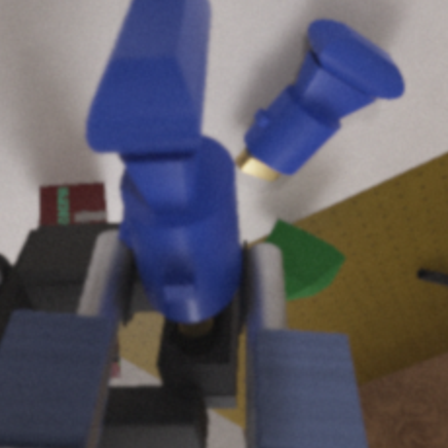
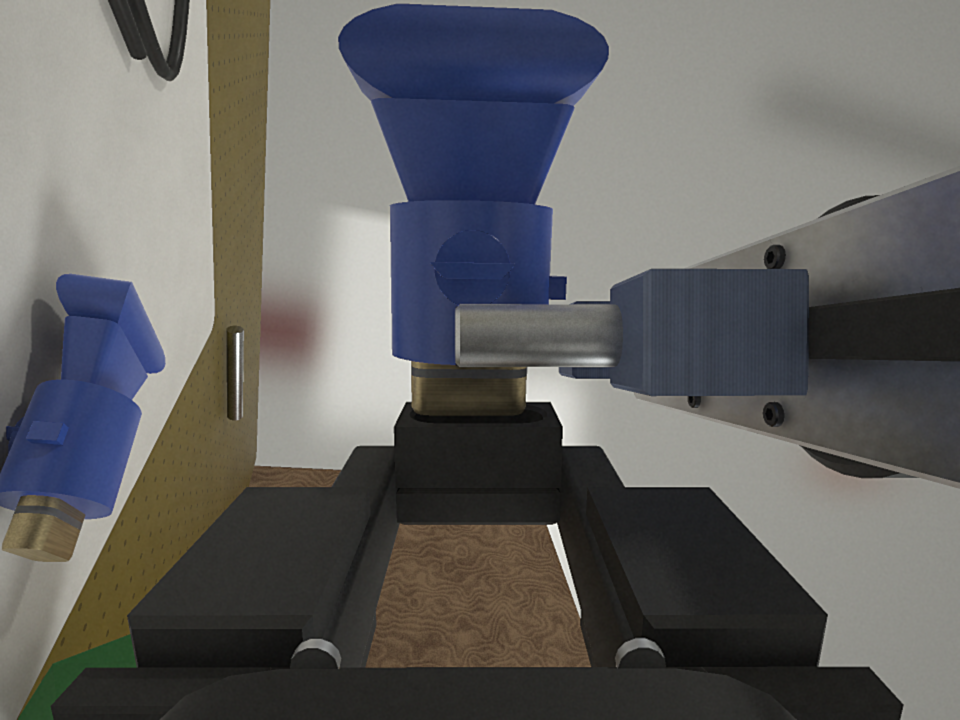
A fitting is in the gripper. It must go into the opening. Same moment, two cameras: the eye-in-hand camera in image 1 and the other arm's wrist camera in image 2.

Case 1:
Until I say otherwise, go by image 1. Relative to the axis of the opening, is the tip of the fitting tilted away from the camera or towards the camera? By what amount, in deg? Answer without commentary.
1° away
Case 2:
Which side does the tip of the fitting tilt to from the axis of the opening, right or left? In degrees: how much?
1° left
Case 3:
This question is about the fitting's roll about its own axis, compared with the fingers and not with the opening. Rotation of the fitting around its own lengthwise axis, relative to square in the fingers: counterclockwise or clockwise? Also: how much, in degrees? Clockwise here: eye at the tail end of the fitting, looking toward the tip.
0°
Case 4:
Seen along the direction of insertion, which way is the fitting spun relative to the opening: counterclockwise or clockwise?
It's spun counterclockwise.
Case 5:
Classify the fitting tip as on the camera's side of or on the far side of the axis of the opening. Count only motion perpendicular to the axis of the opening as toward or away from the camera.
Far side
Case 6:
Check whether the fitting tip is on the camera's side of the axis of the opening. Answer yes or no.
No
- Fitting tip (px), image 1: [197, 298]
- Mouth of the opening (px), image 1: [199, 307]
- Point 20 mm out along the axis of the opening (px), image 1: [190, 258]
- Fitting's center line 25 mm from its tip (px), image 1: [187, 237]
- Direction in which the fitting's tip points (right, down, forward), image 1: [0.06, 0.75, 0.65]
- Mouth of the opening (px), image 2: [478, 413]
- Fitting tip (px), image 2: [468, 410]
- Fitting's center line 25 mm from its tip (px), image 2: [470, 302]
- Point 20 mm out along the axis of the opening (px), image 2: [478, 328]
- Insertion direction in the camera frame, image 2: [0.00, 0.98, 0.21]
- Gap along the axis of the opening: 1 mm
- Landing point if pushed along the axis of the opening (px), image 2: [468, 413]
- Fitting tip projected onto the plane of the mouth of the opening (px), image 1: [197, 300]
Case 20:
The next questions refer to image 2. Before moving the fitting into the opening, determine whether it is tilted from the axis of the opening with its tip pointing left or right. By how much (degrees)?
1° left
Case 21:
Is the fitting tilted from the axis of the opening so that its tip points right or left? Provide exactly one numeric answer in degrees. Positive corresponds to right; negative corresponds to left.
-1
